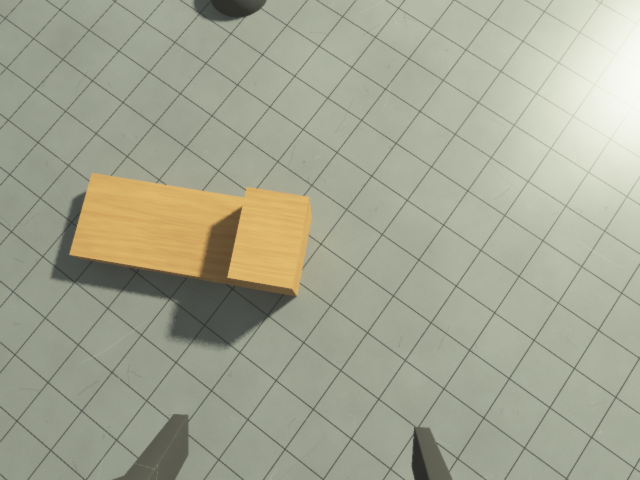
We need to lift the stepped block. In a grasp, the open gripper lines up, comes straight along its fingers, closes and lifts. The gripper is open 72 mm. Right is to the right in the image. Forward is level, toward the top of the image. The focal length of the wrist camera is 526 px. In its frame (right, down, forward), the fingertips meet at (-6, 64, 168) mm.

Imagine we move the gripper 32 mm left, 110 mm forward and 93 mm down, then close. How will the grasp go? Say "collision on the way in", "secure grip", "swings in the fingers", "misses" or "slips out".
secure grip

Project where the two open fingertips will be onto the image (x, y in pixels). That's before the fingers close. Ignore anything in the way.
(187, 193) and (320, 198)
